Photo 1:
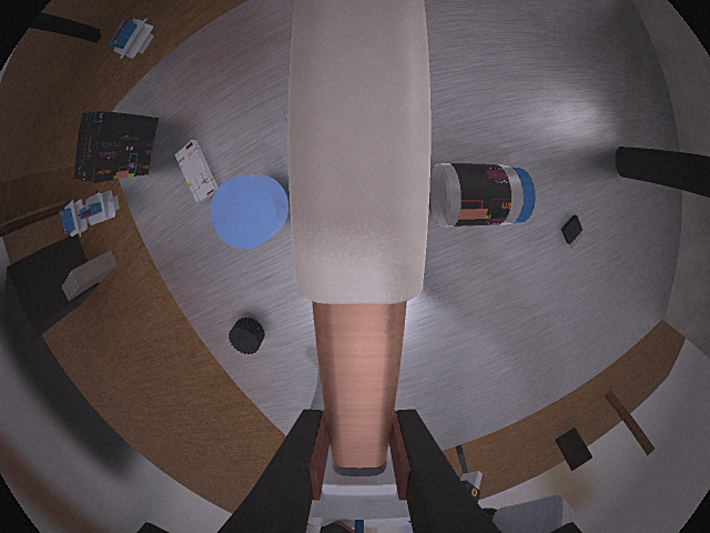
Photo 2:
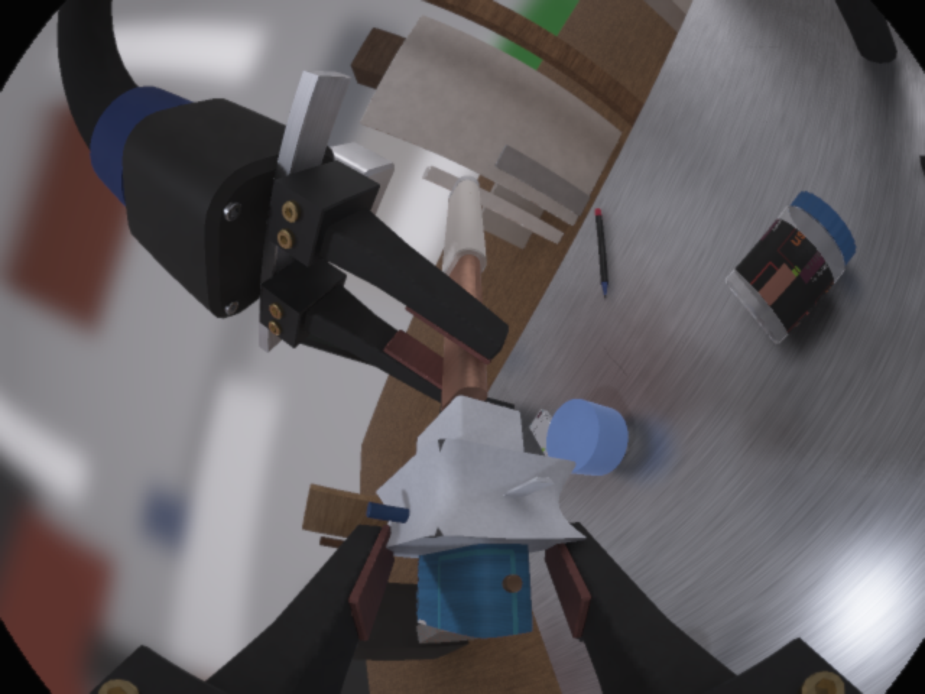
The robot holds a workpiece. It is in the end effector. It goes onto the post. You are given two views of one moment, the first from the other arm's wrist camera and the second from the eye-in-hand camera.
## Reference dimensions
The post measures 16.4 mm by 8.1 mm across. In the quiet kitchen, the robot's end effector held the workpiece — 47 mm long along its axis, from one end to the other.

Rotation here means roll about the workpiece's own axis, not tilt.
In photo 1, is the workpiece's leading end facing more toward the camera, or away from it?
Toward
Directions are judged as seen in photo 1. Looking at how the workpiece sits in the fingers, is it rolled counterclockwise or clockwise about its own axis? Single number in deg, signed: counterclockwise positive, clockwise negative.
29
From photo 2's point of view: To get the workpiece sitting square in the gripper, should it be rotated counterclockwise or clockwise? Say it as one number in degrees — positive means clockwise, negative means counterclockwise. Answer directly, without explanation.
-29
